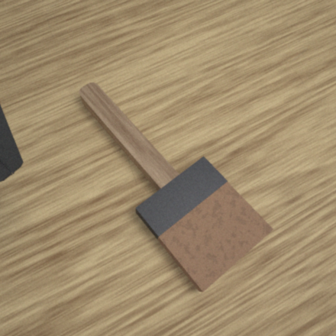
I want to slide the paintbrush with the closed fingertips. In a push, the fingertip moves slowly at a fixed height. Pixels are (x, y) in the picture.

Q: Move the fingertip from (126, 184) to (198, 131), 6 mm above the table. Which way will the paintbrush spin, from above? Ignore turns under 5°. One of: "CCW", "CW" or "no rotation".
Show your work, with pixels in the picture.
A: In the picture, it goes mostly right.
The center of mass is at (173, 188).
The push's line passes above the center of mass.
Pushing right, above the center of mass, turns it clockwise.
Answer: CW
